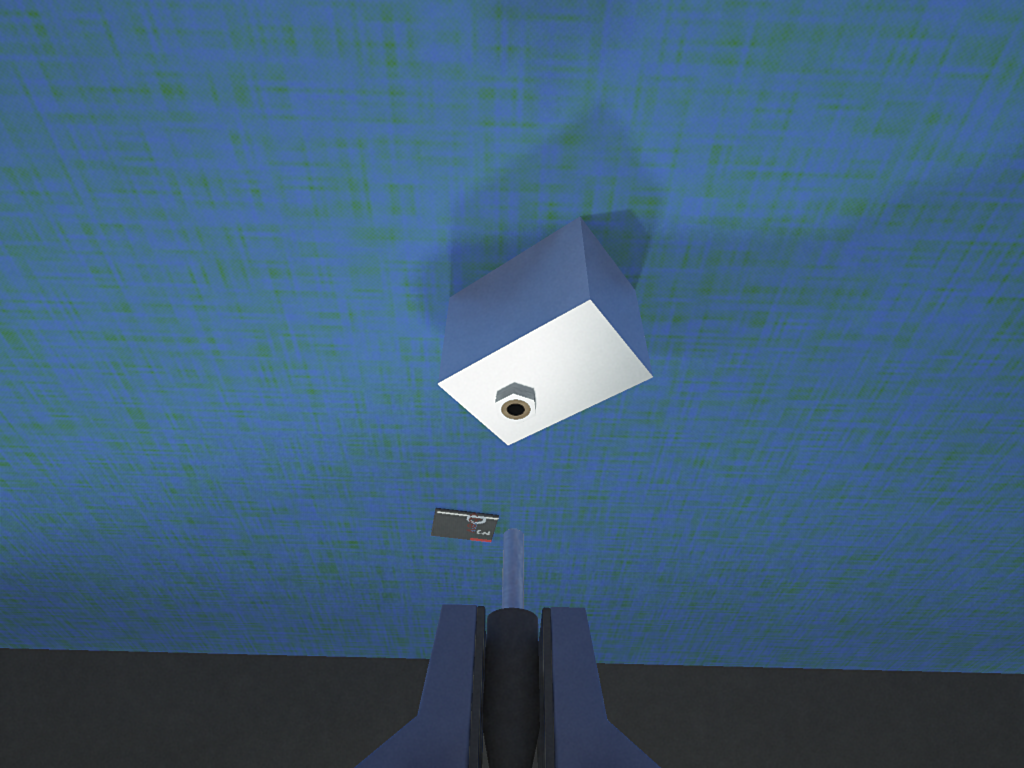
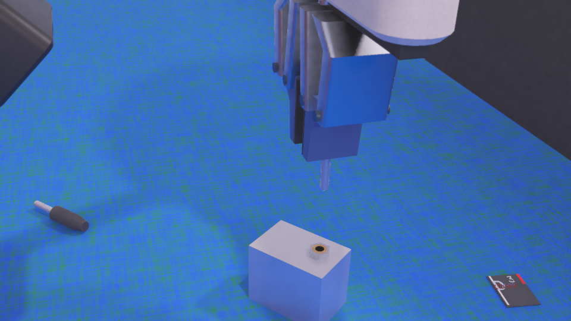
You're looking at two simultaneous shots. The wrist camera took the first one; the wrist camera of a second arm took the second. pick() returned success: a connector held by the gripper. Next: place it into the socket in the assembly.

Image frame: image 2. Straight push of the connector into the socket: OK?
Yes. It's lined up and straight, so push it straight in.
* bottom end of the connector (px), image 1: x=513, y=532
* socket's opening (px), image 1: x=515, y=409
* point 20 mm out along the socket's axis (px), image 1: x=514, y=478
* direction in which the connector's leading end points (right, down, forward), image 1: [0.02, -0.70, 0.71]
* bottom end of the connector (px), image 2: x=323, y=189
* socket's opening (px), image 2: x=319, y=248
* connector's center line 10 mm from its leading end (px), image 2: x=325, y=169
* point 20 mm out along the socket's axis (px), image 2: x=322, y=213
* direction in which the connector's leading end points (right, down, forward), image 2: [-0.03, 0.87, 0.48]
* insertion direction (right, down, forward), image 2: [-0.03, 0.88, 0.48]
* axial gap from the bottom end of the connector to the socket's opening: 33.2 mm
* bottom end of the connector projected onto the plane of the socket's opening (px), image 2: x=319, y=248
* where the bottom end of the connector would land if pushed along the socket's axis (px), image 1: x=515, y=409
